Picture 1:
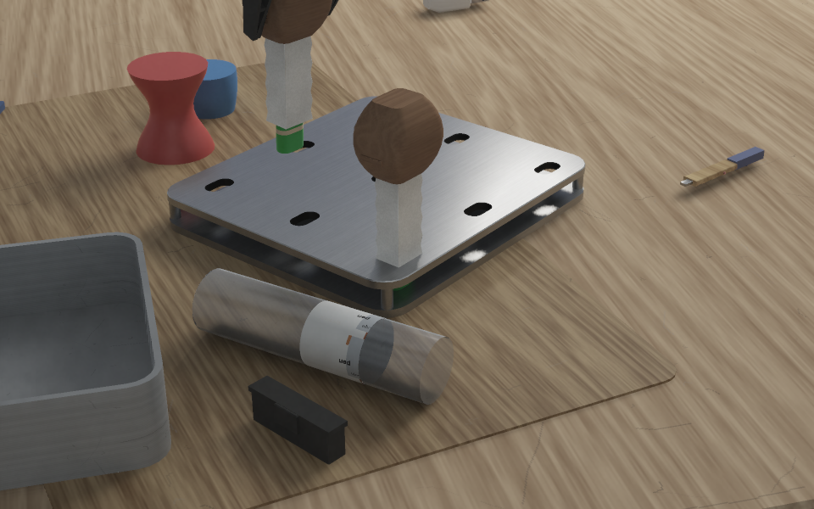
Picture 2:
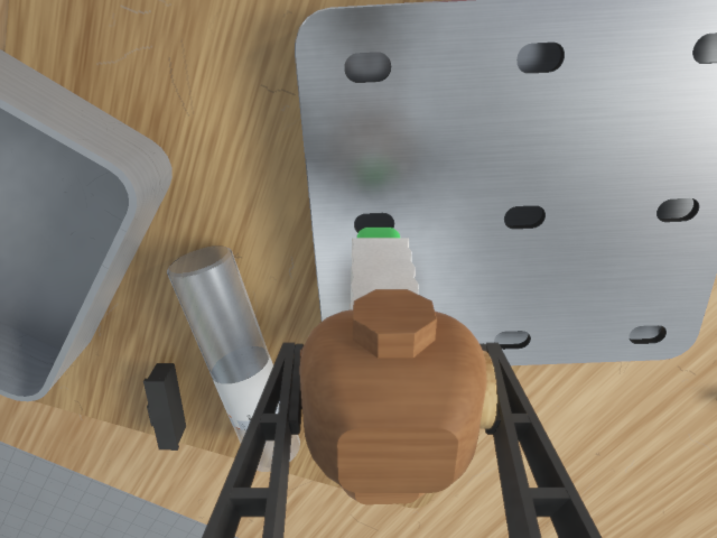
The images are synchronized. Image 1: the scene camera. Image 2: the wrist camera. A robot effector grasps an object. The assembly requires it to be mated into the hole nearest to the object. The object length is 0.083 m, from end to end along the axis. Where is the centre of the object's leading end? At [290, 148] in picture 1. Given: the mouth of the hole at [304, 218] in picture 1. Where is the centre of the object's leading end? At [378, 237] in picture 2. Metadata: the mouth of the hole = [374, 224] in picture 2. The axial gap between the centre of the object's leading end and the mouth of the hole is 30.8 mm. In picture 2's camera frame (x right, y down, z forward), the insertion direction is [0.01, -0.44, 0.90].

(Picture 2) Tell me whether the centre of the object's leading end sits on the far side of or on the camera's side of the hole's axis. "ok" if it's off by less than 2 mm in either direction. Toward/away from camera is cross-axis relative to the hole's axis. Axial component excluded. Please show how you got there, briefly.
Picture 2: tip at [378, 237], hole at [374, 224]
Picture 1: tip at [290, 148], hole at [304, 218]
Let g be the gap along the axis, d the offset away from picture 2's camera, and s the offset to the right in picture 2
s ≈ 1.1 mm
In picture 2 it looks 4.0 mm out along the axis: 0.36 g + 0.93 d - 0.01 s = 4.0
In picture 1 it looks 30.1 mm out along the axis: 0.89 g - 0.31 d + 0.34 s = 30.1
Solving: g = 30.8 mm, d = -7.6 mm
Final answer: Camera's side

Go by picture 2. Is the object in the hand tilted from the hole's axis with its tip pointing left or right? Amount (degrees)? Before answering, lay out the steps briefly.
Tip at [378, 237]
50 mm back along its center line: [386, 337]
If it were straight, that would be at [385, 329]
The difference has a component of 1.0 px right
At about 4.73 px/mm, that's 1.0 / 4.73 = 0.2 mm
Its tail end leans asin(0.2 / 50) = 0° that way
Final answer: 0°

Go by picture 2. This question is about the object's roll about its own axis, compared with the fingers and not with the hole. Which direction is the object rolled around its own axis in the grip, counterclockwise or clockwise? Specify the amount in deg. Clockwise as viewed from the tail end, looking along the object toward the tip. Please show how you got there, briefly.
Across its tip, its midline runs from [357, 237] to [398, 237]
Square in the fingers, that would run from [357, 237] to [398, 237]
So it's rolled about 0°
Final answer: 0°

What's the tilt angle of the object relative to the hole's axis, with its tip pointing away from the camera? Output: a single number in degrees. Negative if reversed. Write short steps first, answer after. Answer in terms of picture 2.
If it were straight, the object would be seen about 23° from end-on
It's seen about 25° from end-on
Its tail end leans 25 - 23 = 2° away from the camera, so its tip points towards the camera
Final answer: -2

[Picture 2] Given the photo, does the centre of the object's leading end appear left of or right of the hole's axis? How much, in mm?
Right, 1.1 mm

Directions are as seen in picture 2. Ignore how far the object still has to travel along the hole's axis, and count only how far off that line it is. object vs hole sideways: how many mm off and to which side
1.1 mm, right
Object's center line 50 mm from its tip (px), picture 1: [288, 36]
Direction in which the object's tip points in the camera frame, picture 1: [-0.03, 0.86, 0.50]
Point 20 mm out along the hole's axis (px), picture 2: [375, 246]
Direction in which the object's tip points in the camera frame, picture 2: [0.00, -0.48, 0.88]
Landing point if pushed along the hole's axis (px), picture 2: [375, 204]
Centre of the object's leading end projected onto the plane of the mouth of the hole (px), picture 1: [293, 212]
